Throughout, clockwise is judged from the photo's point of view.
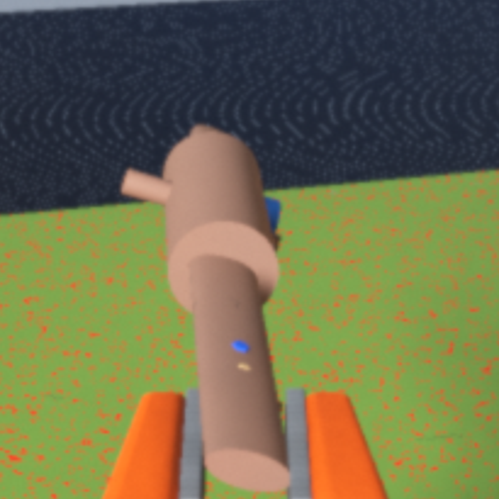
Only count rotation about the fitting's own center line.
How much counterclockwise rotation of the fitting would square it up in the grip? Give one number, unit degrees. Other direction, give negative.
19
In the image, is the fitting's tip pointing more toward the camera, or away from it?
Away
